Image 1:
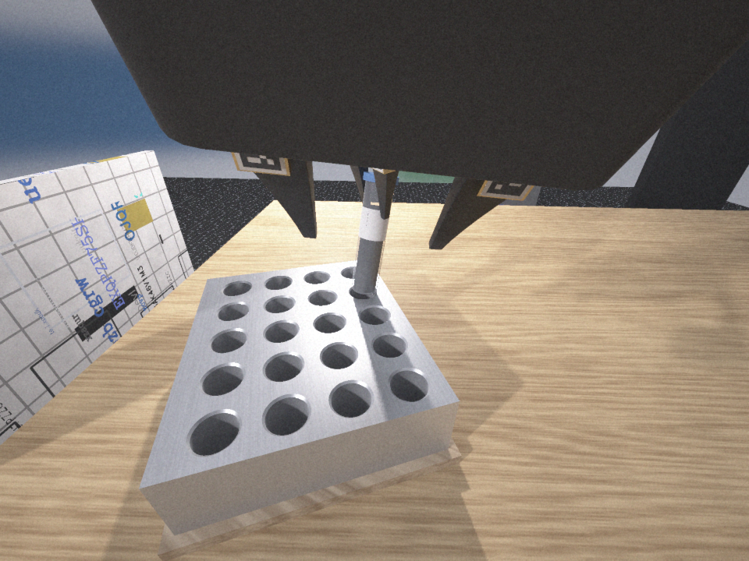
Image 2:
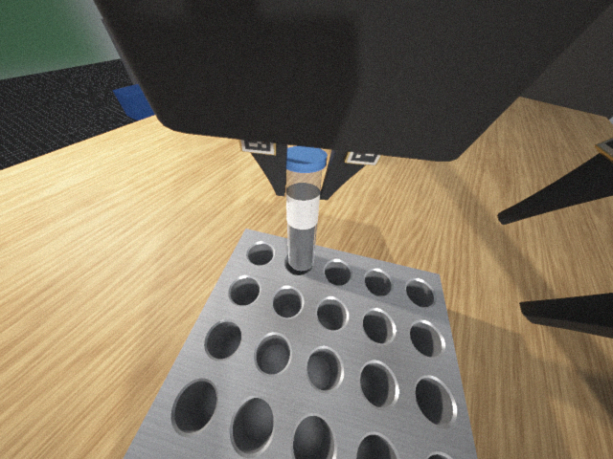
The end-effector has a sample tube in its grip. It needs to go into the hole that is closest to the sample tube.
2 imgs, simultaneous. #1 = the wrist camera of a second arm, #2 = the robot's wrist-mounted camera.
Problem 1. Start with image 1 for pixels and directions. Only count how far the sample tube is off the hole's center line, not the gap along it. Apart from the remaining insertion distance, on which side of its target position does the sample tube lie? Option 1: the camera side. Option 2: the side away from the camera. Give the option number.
1

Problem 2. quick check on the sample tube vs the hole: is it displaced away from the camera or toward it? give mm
toward the camera, 2.1 mm

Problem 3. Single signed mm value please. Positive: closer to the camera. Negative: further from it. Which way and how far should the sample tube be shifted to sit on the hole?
-2.1

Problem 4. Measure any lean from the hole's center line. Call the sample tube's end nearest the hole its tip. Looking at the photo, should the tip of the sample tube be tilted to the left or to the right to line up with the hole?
To the right.

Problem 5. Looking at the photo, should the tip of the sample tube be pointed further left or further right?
It should be pointed further right.

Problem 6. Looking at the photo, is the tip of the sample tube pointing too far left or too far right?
It's pointing too far left.

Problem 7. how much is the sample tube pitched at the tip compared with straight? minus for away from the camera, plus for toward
+8°

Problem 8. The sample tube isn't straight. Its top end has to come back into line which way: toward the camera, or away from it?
toward

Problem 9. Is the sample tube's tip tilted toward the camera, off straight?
Yes.
